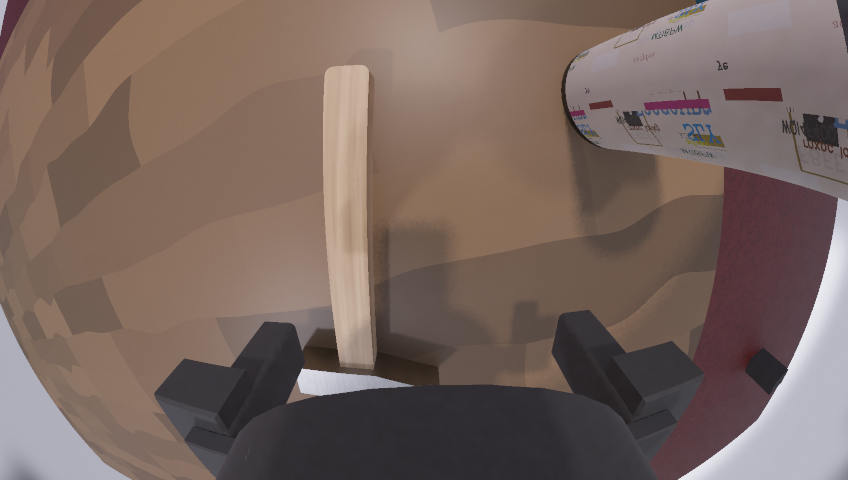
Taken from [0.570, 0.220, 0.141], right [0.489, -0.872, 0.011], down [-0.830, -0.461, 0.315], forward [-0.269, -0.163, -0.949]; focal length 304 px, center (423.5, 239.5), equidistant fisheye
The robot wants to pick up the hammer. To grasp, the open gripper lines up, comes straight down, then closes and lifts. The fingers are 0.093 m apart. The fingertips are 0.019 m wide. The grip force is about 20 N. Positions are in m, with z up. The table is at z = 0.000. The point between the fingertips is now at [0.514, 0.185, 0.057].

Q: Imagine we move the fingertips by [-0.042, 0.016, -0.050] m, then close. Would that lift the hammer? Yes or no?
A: Yes

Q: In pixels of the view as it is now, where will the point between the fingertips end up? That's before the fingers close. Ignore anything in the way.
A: [361, 328]

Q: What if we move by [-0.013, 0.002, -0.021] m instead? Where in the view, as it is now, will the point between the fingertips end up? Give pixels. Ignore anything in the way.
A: [406, 335]

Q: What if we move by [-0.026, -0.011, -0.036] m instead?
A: [419, 344]

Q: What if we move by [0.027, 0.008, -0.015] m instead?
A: [443, 257]

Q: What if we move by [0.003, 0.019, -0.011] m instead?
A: [386, 301]

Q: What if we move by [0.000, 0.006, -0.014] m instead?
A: [414, 317]

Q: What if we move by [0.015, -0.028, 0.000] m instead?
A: [516, 343]

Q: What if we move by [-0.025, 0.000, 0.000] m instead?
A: [395, 388]
